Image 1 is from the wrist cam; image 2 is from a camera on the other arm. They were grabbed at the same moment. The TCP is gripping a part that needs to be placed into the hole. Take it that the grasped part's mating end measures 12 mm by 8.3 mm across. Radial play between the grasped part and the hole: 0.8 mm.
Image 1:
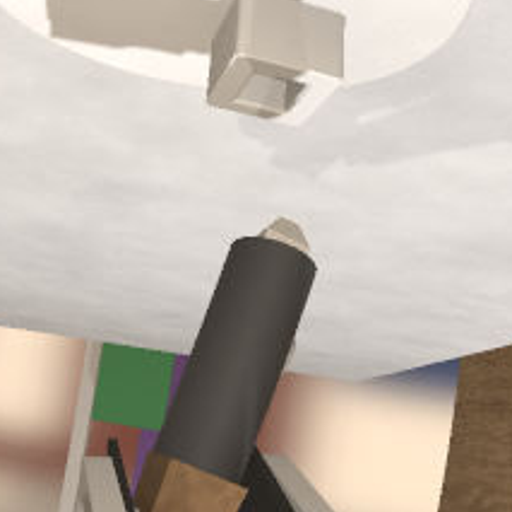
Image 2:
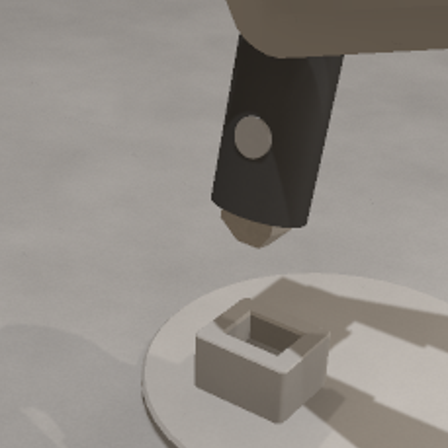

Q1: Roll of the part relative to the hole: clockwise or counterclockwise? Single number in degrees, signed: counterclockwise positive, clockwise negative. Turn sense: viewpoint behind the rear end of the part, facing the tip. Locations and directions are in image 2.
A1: +1
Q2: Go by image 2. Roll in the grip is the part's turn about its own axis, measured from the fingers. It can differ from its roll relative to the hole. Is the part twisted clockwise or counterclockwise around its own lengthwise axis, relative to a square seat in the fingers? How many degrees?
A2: 1° counterclockwise
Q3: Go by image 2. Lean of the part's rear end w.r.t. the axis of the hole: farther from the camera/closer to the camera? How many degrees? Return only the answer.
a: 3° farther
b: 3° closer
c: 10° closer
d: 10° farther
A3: d
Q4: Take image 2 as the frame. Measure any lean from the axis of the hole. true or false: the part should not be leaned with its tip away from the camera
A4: false
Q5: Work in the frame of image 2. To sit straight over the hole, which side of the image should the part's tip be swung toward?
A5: Right
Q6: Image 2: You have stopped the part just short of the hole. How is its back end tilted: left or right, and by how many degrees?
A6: Right, 8°
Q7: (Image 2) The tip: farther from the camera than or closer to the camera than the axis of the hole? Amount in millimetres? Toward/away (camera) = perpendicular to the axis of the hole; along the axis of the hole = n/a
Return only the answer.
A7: 4 mm closer
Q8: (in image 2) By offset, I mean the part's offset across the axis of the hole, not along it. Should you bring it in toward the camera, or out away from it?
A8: Out away from it
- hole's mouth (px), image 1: (270, 93)
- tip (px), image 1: (284, 224)
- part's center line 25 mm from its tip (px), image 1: (239, 352)
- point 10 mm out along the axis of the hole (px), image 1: (266, 142)
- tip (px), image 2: (252, 243)
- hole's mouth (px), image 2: (263, 332)
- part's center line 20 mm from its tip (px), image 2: (271, 146)
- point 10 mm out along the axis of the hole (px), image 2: (266, 294)
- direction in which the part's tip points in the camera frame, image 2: [-0.21, 0.86, 0.47]
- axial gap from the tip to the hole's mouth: 24 mm
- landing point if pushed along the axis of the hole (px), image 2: (246, 341)
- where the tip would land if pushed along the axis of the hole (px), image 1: (295, 102)
